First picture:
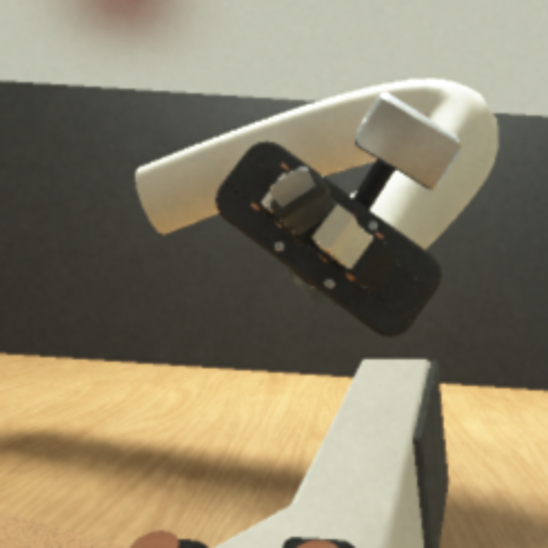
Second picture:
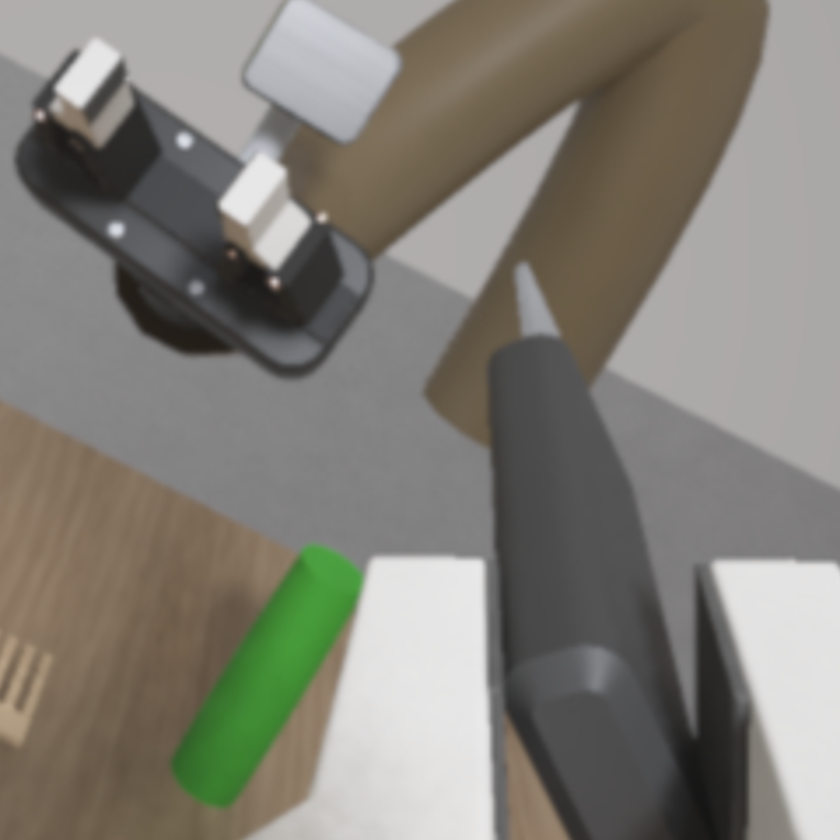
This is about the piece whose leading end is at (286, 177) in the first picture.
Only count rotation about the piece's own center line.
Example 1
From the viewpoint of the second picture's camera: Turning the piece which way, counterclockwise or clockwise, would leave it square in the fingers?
clockwise

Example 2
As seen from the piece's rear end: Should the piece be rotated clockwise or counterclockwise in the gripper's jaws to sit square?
clockwise
